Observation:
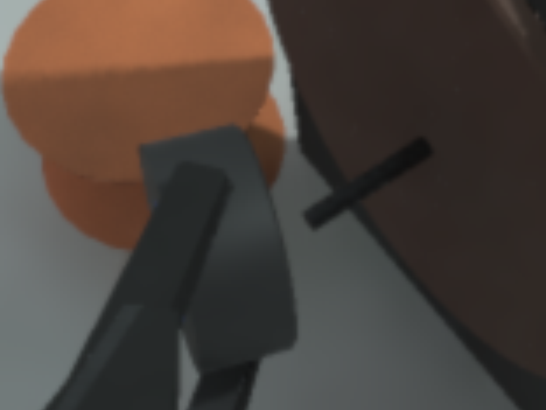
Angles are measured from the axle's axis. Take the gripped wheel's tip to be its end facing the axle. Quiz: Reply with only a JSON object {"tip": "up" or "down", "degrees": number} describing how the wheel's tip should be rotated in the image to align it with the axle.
{"tip": "up", "degrees": 18}
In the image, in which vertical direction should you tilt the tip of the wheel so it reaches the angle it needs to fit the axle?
Up
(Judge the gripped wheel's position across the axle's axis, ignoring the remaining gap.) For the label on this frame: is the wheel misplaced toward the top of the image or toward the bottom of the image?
Top
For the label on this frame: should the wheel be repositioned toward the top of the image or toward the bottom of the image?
Bottom
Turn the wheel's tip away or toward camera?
away
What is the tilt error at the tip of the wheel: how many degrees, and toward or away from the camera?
3° toward the camera
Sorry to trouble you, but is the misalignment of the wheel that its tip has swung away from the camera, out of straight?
No
